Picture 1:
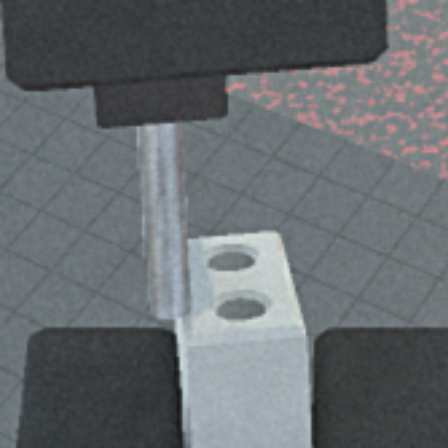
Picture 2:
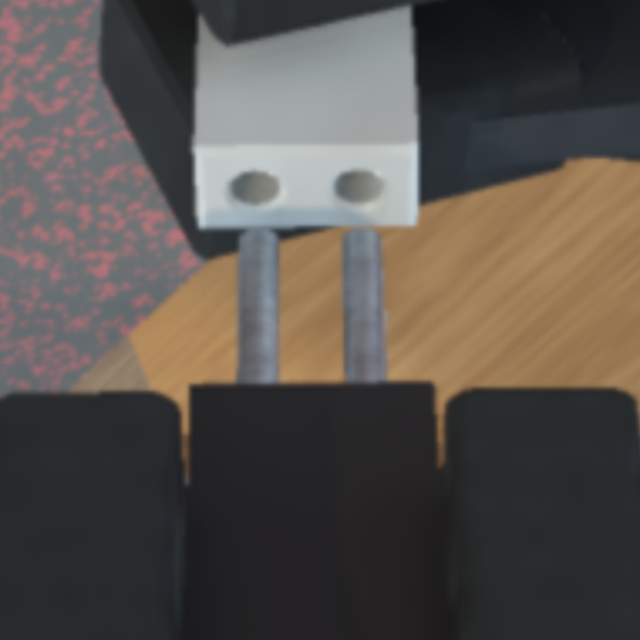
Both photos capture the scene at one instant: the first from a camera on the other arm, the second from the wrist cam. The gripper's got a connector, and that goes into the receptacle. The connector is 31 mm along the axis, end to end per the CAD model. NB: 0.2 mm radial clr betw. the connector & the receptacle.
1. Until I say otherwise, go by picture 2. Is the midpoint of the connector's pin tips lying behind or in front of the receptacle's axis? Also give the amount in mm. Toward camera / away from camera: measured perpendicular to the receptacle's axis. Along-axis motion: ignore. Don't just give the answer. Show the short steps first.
Picture 2: tip at (310, 241), receptacle at (306, 192)
Picture 1: tip at (167, 284), receptacle at (235, 280)
Let g be the gap along the axis, d the offset away from picture 2's camera, and s the offset to the right in picture 2
s ≈ 0.1 mm
In picture 2 it looks 2.4 mm out along the axis: 0.74 g + 0.67 d = 2.4
In picture 1 it looks -3.4 mm across the axis (right is positive): -1.0 d + 0.07 s = -3.4
Solving: g = 0.2 mm, d = 3.4 mm
Answer: 3.4 mm behind
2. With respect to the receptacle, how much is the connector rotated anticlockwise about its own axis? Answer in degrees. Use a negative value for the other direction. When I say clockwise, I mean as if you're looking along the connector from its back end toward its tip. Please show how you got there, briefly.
Across its tip, its midline runs from (239, 242) to (380, 240)
Matched to the receptacle, that would run from (239, 242) to (380, 240)
So it's rolled about 0°
Answer: 0
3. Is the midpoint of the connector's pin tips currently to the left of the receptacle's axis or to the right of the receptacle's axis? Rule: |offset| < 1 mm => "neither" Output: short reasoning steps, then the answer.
Tip at (310, 241), receptacle at (306, 192)
Gap along the axis ≈ 0.2 mm
Pushed straight in, it lands at (310, 238)
Its miss has a component of 2.7 px to the right
Scale that way ≈ 20.3 px/mm
Offset = 2.7 / 20.3 = 0.1 mm
Answer: neither
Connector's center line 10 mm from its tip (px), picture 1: (156, 96)
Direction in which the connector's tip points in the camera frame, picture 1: [0.05, 0.98, 0.21]
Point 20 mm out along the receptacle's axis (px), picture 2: (310, 544)
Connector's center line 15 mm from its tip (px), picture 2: (313, 496)
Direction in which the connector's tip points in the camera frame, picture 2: [0.01, -0.61, 0.79]
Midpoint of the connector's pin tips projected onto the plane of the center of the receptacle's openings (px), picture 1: (167, 287)
